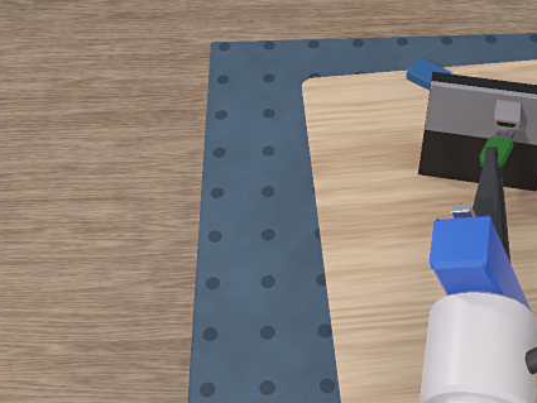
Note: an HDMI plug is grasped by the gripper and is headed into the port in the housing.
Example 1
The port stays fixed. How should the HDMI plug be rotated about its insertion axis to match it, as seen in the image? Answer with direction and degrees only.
clockwise 23 degrees
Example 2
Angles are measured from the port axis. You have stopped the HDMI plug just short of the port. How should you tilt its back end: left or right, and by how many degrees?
Right, 17°
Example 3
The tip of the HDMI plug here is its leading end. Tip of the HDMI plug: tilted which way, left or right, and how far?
17° to the right
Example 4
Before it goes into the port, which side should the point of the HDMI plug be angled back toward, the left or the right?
It should be angled back toward the left.
